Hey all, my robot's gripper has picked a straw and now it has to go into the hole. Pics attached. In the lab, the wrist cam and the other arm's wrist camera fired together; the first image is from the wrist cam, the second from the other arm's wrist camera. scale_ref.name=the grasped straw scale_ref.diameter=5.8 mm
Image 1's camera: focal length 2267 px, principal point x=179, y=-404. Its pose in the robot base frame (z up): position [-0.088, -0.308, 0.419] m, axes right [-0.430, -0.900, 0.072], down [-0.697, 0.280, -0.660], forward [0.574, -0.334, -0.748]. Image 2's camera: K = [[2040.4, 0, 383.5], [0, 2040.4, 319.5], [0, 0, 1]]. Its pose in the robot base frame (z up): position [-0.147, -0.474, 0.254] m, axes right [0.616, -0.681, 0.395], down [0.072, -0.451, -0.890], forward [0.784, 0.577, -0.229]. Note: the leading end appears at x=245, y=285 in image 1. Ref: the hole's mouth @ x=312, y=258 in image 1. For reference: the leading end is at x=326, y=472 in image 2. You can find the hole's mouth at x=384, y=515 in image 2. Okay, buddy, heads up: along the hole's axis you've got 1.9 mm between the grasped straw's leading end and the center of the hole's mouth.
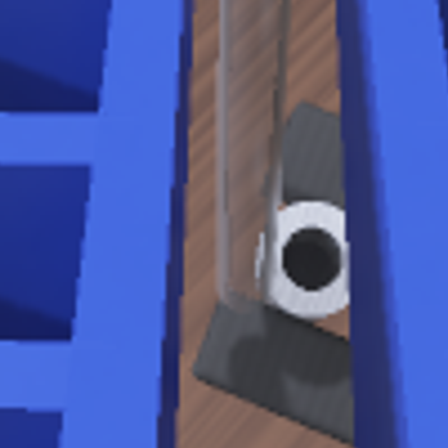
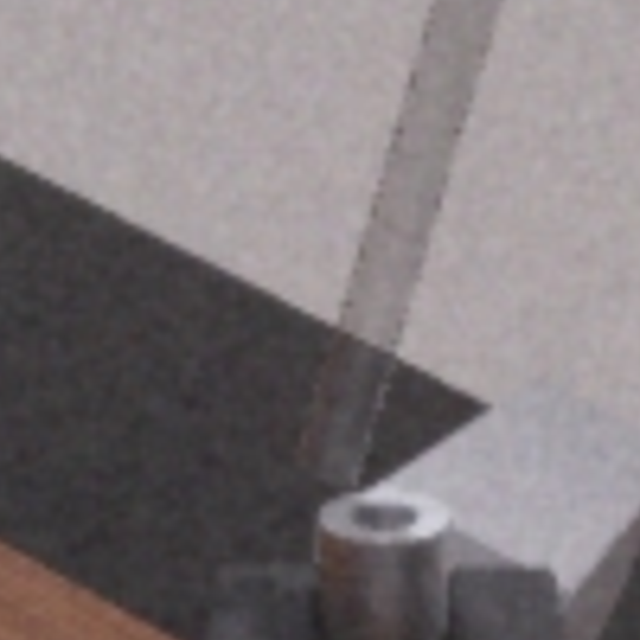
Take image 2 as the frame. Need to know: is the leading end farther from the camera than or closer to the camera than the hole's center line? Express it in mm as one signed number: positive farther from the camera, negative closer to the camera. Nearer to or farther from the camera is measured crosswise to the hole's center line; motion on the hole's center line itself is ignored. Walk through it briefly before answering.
Leading end at x=326, y=472, hole at x=384, y=515
Gap along the axis ≈ 1.9 mm
Pushed straight in, it lands at x=326, y=491
Its miss has a component of 24.2 px farther from the camera
Scale that way ≈ 4.42 px/mm
Offset = 24.2 / 4.42 = 5.5 mm
Answer: +5.5
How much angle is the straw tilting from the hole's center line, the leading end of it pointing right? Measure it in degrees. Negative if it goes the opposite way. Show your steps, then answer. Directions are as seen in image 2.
Leading end at x=326, y=472
30 mm back along its center line: x=422, y=151
If it were straight, that would be at x=323, y=142
The difference has a component of 99.5 px right
At about 11.69 px/mm, that's 99.5 / 11.69 = 8.5 mm
Its rear end leans asin(8.5 / 30) = 16° that way, so its leading end points left
Answer: -16
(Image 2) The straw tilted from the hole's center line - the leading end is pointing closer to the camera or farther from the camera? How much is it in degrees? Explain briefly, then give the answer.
If it were straight, the straw would be seen about 68° from end-on
It's seen about 74° from end-on
Its rear end leans 74 - 68 = 6° farther from the camera, so its leading end points closer to the camera
Answer: closer, 6°
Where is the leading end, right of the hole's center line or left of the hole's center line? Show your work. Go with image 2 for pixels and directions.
Leading end at x=326, y=472, hole at x=384, y=515
Gap along the axis ≈ 1.9 mm
Pushed straight in, it lands at x=326, y=491
Its miss has a component of 57.1 px left
Scale that way ≈ 11.33 px/mm
Offset = 57.1 / 11.33 = 5.0 mm
Answer: left
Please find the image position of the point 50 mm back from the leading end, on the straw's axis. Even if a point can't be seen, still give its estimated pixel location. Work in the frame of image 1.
x=252, y=83
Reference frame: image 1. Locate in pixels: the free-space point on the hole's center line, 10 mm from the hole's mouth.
x=314, y=254
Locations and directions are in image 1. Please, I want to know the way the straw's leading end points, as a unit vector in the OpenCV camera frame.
[0.01, 0.59, 0.81]
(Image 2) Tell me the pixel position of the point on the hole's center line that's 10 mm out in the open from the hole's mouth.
x=384, y=407
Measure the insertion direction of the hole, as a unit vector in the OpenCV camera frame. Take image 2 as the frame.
[0.00, 0.95, 0.30]
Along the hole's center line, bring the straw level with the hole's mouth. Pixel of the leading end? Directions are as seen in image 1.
x=245, y=286
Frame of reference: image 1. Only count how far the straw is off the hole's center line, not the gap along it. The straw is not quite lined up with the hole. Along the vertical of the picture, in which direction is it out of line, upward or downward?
Downward
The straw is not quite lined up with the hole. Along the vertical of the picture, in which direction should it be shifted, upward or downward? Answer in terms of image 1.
Upward
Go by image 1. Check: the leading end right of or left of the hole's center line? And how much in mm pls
left, 6.9 mm
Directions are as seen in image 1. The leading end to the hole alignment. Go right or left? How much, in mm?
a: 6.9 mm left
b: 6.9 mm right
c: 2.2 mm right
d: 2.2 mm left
b
